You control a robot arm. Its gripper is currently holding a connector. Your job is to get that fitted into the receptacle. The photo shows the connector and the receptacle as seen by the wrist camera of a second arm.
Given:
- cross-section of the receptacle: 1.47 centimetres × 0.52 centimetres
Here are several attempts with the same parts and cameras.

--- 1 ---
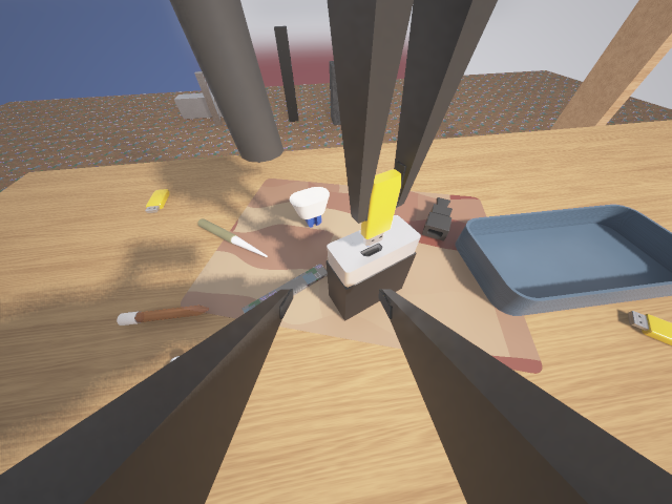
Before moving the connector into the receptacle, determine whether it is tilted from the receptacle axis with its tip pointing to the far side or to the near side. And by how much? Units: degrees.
0 deg

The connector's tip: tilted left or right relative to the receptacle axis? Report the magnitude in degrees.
0 deg

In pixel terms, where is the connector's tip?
x=373, y=241

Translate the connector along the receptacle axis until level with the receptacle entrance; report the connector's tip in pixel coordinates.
x=372, y=250

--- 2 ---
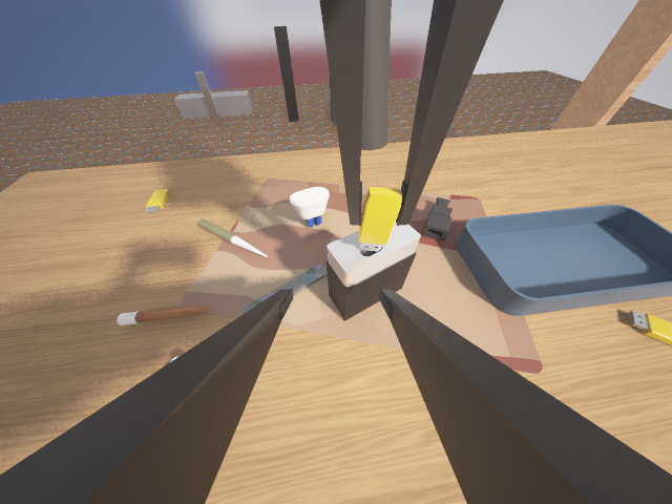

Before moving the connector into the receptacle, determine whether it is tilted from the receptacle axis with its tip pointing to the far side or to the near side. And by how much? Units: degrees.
Far side, 1 deg

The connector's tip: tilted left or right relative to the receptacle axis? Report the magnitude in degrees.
Left, 4 deg

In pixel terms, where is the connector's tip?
x=370, y=248

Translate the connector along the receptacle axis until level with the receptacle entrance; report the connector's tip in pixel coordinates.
x=370, y=249

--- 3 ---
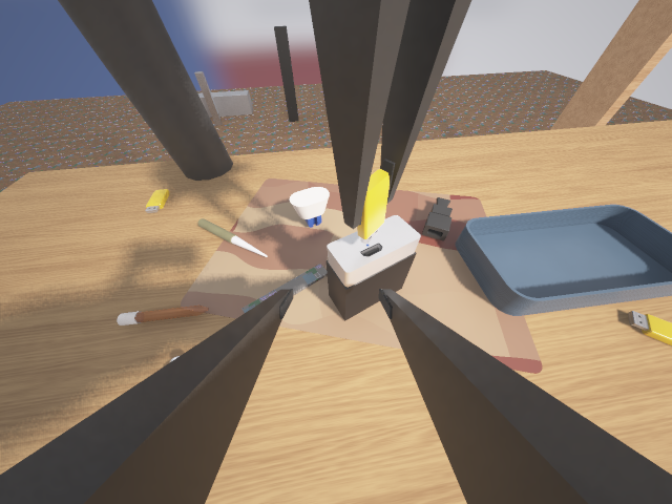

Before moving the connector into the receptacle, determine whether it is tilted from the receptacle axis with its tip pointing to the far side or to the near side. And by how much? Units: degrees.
Far side, 9 deg

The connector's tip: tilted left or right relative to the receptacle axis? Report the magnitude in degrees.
Right, 3 deg

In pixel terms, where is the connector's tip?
x=370, y=236

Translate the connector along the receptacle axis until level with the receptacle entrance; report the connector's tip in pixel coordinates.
x=368, y=247

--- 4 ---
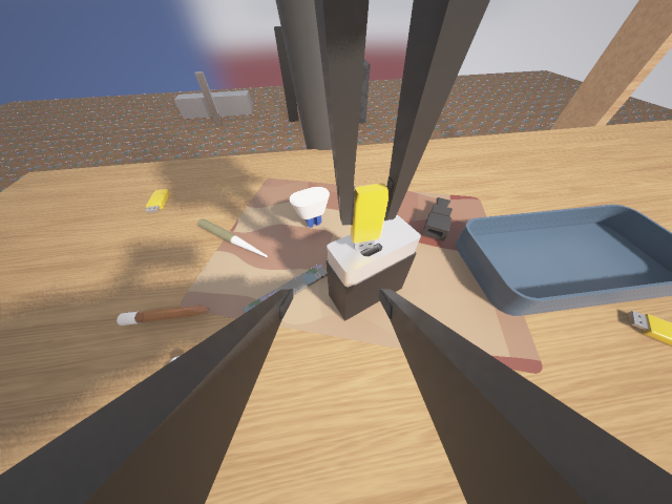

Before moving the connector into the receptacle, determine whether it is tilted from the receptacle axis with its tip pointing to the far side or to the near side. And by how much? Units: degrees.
0 deg

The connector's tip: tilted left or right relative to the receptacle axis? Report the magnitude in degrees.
0 deg

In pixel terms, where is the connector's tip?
x=364, y=246

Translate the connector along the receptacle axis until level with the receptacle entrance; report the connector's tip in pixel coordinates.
x=364, y=247

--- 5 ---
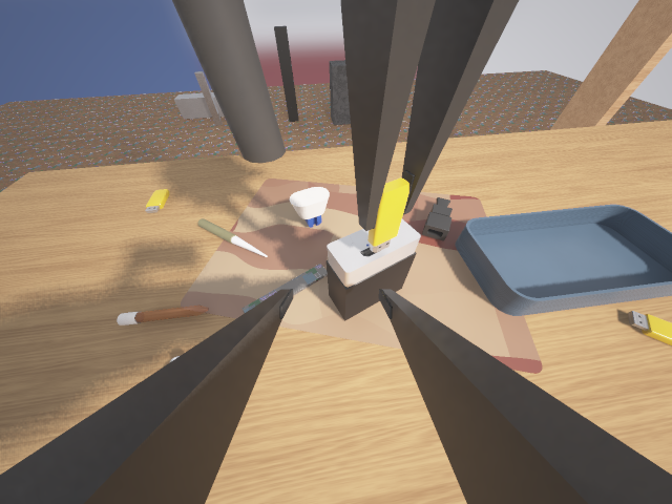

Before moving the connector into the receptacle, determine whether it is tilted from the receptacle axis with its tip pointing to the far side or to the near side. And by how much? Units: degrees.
0 deg

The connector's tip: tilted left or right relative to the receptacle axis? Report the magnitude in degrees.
Right, 1 deg

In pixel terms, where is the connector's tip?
x=380, y=247

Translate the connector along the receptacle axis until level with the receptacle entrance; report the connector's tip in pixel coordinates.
x=379, y=253

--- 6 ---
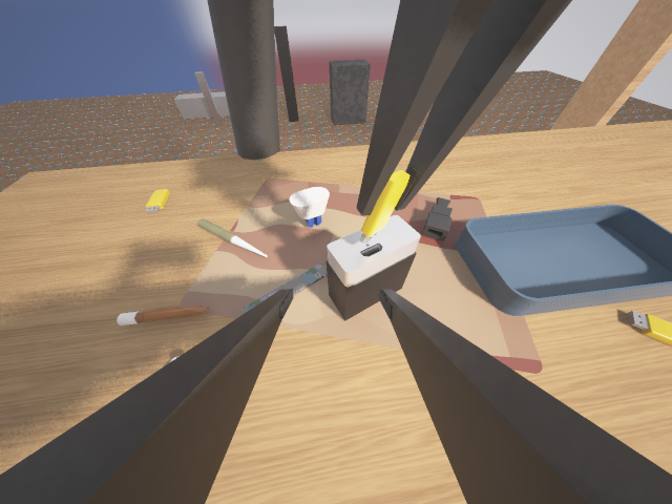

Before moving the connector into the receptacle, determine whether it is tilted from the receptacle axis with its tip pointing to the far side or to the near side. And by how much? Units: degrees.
Near side, 5 deg

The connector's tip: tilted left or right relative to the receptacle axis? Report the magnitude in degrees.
Left, 14 deg

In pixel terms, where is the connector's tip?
x=367, y=238

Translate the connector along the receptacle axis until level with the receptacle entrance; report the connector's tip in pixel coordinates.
x=366, y=246
